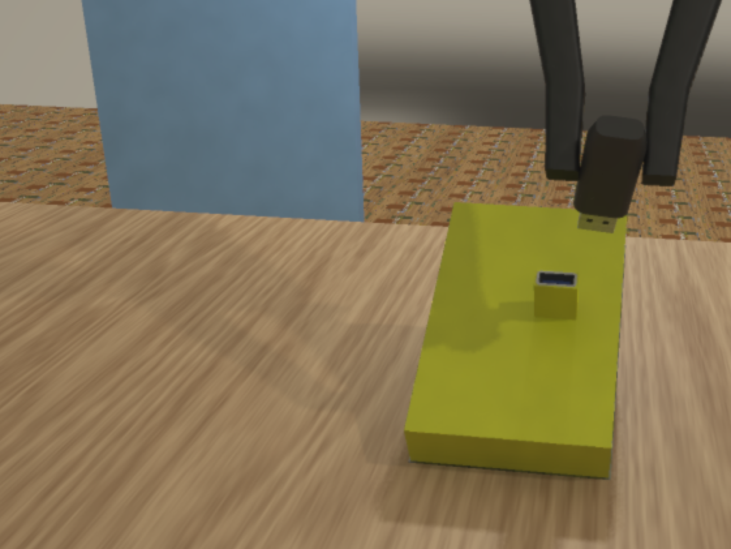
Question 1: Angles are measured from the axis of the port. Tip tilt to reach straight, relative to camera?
11° toward the camera.
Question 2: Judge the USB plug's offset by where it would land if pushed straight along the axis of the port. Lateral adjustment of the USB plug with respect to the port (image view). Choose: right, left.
Left
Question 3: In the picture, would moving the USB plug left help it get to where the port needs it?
Yes
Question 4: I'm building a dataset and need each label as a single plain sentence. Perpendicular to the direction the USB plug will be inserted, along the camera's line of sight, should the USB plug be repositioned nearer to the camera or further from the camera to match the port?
It should be repositioned nearer to the camera.
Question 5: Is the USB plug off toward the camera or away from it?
away
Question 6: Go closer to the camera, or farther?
Closer.
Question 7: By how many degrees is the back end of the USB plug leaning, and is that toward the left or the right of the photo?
6°, toward the right.
